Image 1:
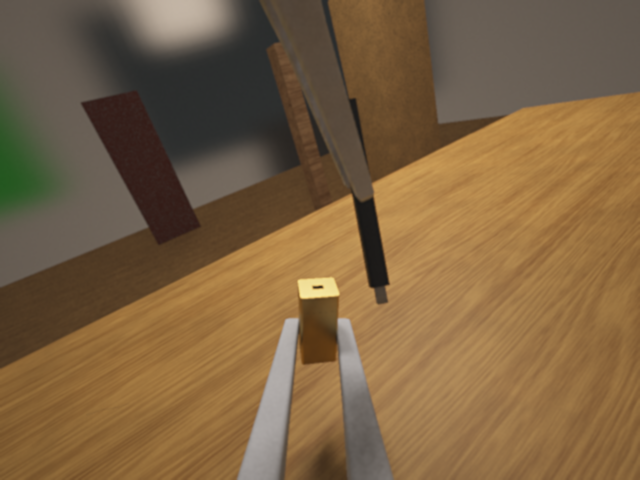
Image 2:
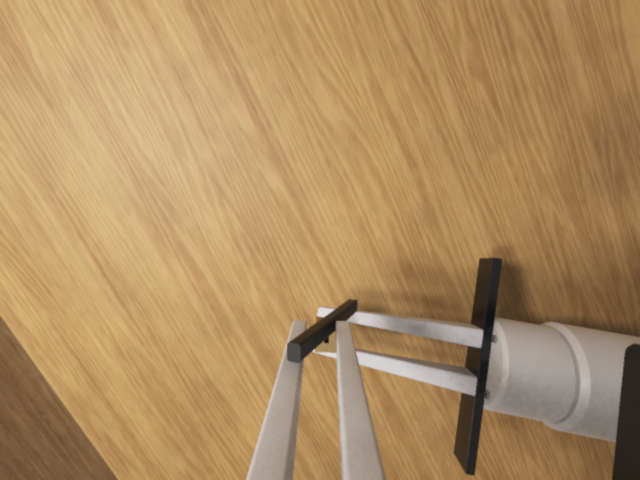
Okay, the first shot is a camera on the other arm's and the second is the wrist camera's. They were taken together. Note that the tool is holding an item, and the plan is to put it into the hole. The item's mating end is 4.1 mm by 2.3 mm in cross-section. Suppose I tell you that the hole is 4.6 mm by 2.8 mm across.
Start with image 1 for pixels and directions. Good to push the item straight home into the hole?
No. Tilt the item's back end 14° right and 21° to the near side, pivoting on its tip. Move the item 26 mm left and 11 mm to the far side. Then guide it straight in.
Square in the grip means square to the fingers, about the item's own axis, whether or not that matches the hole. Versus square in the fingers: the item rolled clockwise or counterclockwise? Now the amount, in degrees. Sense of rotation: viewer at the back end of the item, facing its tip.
Hard to tell from this view: somewhere between 23° clockwise and 12° counterclockwise. A closer look or another angle would help.
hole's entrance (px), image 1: (317, 287)
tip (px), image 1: (382, 303)
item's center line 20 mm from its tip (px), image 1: (373, 252)
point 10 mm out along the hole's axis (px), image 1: (318, 266)
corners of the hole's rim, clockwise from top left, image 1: (312, 285), (322, 285), (323, 288), (313, 289)
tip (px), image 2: (356, 302)
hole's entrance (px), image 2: (326, 339)
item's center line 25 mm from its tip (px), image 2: (342, 314)
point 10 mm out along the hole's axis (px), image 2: (326, 343)
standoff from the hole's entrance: 2 mm
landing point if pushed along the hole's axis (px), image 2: (355, 302)
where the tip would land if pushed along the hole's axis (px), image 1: (381, 307)
